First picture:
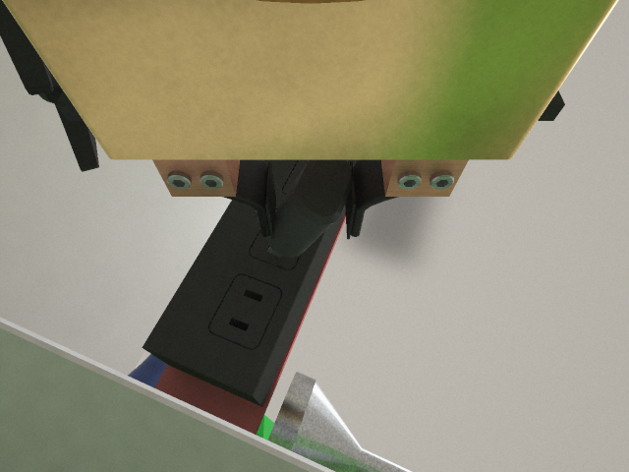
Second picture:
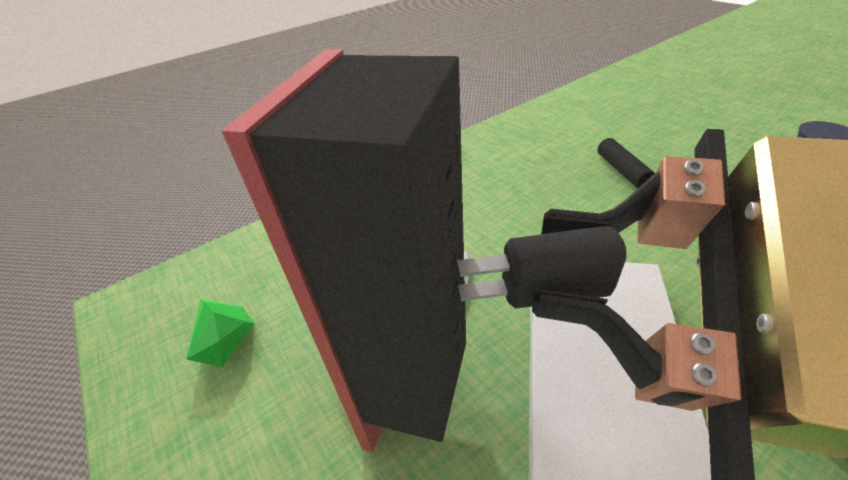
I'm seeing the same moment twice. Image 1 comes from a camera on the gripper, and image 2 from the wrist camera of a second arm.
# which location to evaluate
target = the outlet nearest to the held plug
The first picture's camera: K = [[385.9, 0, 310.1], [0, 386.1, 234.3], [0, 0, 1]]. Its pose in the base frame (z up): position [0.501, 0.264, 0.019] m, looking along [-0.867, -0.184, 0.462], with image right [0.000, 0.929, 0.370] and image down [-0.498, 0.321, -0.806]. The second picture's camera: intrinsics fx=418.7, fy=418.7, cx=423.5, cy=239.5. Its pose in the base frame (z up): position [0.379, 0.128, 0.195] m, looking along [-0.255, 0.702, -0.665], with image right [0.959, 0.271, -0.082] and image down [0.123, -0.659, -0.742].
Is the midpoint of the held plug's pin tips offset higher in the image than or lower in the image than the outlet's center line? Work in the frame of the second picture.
lower

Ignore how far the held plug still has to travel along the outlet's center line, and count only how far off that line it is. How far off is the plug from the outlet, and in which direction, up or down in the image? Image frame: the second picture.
1 mm down

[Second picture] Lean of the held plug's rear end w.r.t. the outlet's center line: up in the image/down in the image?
up

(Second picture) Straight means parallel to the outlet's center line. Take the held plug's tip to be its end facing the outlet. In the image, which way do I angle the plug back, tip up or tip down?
Tip up

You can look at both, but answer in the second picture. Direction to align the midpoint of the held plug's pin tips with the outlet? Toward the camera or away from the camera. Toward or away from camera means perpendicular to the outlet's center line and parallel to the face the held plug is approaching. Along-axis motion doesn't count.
toward

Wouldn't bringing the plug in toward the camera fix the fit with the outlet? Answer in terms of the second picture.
Yes

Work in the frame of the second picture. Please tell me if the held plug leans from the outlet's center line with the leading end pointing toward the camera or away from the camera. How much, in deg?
15° toward

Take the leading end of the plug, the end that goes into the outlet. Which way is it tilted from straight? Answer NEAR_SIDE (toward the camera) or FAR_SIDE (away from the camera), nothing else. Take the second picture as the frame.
NEAR_SIDE

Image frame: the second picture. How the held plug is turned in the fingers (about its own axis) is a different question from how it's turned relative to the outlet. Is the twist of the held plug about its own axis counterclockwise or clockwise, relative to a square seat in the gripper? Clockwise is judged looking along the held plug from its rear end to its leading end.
clockwise

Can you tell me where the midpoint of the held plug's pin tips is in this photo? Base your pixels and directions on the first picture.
(280, 241)

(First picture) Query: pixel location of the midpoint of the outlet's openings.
(282, 237)

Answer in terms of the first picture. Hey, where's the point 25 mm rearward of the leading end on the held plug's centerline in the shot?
(298, 218)

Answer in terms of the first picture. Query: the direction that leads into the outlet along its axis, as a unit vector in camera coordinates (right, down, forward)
[0.00, 0.50, 0.87]

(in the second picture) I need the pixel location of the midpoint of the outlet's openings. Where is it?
(454, 276)

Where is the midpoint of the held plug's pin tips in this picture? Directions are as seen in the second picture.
(458, 281)

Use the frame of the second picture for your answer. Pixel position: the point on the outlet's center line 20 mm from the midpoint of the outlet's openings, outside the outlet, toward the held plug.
(514, 285)

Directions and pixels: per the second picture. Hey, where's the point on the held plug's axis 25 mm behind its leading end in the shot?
(530, 271)

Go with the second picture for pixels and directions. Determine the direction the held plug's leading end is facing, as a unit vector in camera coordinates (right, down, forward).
[-0.99, 0.13, -0.02]

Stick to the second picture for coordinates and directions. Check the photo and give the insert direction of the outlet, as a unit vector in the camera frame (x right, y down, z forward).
[-0.96, -0.12, 0.26]

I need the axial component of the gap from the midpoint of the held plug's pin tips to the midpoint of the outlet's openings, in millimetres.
1

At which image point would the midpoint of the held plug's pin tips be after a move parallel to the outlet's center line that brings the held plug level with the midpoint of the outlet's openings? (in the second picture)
(454, 280)

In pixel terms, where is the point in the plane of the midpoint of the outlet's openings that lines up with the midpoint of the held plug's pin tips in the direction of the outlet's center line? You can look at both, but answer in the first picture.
(280, 242)
